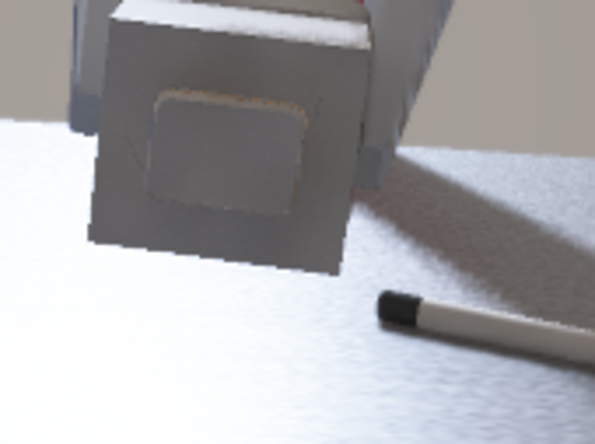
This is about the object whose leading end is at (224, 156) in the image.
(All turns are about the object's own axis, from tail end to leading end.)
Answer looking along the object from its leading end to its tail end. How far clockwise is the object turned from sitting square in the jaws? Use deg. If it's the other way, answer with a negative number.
-3
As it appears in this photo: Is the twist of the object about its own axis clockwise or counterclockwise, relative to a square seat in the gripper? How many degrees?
3° counterclockwise
